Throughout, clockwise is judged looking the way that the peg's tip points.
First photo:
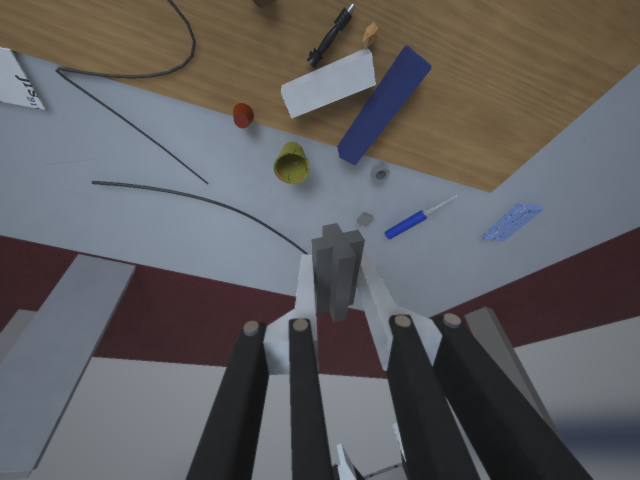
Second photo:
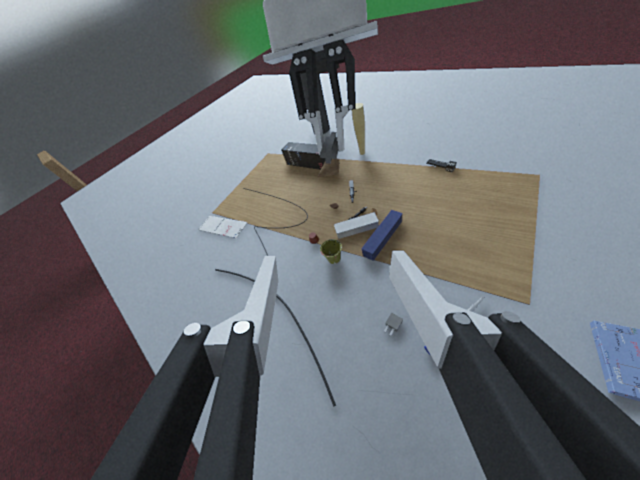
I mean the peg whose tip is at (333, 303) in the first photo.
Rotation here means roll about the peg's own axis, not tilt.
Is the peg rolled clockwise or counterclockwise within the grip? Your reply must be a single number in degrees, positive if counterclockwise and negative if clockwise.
14
